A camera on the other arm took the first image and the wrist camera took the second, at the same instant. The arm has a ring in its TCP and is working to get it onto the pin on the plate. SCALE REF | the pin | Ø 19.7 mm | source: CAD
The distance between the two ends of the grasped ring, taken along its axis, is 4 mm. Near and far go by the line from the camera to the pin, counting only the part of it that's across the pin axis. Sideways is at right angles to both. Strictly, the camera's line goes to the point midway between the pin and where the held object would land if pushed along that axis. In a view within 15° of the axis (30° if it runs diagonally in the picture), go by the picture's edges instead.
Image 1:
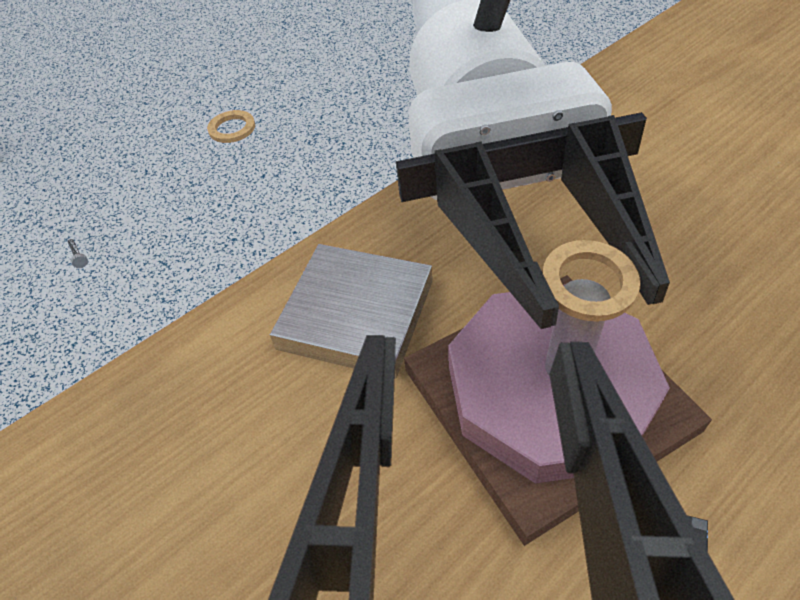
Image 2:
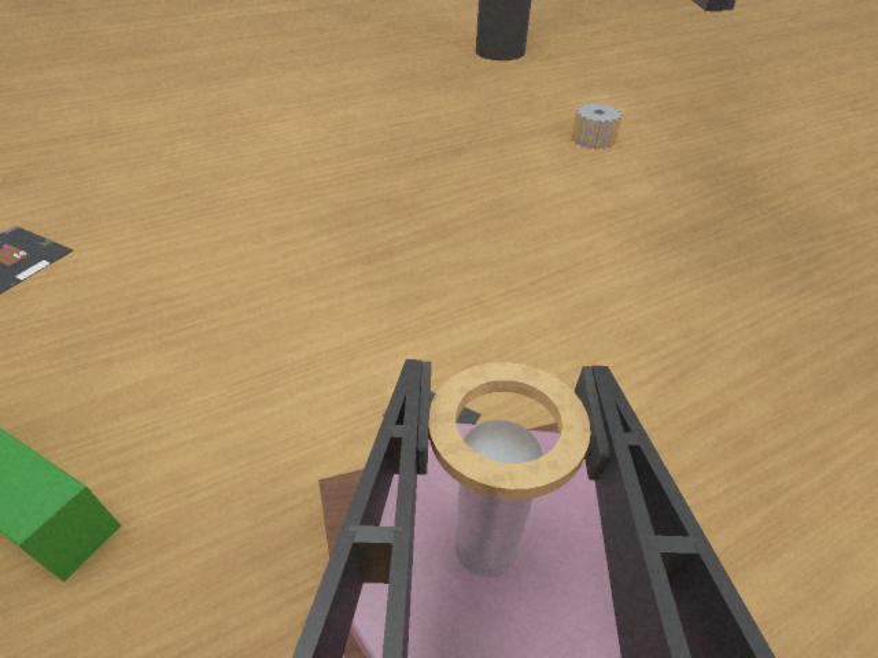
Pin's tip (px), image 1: [585, 298]
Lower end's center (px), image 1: [588, 282]
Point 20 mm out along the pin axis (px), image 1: [594, 264]
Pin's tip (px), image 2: [501, 453]
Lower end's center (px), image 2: [507, 430]
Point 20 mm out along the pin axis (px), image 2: [510, 402]
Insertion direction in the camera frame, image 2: [-0.01, 0.71, 0.70]
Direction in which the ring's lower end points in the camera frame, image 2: [0.01, 0.75, 0.66]
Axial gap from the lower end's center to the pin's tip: 9.5 mm
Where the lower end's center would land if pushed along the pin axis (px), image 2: [503, 453]
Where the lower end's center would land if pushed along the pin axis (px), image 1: [584, 298]
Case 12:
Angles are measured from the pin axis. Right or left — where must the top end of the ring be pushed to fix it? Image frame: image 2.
It must be pushed to the right.
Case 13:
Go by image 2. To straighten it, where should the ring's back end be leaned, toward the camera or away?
It should be leaned toward the camera.
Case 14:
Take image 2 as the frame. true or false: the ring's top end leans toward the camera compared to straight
false
